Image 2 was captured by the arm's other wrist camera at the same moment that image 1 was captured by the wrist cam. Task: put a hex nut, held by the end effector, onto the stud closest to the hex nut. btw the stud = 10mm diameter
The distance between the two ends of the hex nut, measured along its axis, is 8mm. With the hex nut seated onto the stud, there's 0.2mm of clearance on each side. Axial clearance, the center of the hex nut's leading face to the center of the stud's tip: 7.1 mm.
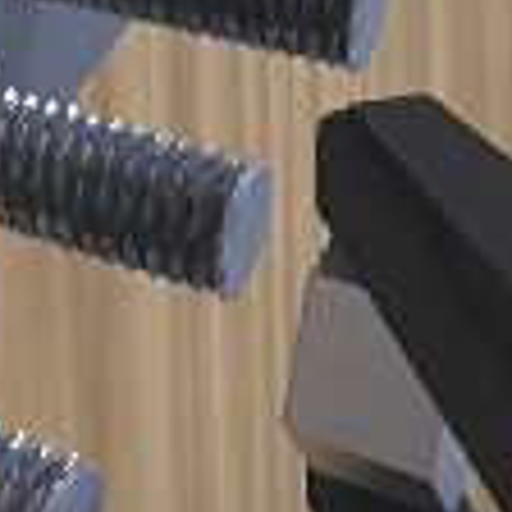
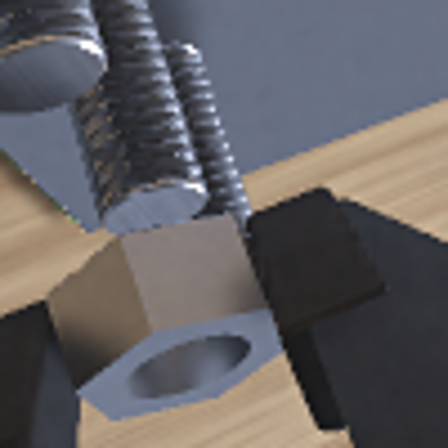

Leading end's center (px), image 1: (333, 325)
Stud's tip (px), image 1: (249, 232)
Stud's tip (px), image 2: (155, 212)
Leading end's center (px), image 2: (154, 271)
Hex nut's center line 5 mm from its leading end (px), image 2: (173, 327)
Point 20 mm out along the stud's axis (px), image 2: (221, 436)
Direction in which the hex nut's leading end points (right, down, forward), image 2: [-0.30, -0.79, 0.54]
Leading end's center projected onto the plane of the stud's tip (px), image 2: (131, 193)
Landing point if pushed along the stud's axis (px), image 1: (221, 288)
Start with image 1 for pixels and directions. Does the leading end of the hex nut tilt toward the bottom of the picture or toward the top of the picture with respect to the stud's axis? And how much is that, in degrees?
1° down
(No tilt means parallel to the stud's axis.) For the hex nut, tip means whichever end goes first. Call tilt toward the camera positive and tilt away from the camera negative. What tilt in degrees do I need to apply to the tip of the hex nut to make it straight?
+4°
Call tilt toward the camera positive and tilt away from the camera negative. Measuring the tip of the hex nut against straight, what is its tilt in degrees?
-4°
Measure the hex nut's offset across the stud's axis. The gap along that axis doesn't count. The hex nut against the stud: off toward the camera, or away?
toward the camera
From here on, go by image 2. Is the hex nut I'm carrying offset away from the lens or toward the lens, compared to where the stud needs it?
It's offset toward the lens.
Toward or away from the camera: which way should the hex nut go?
Away from the camera
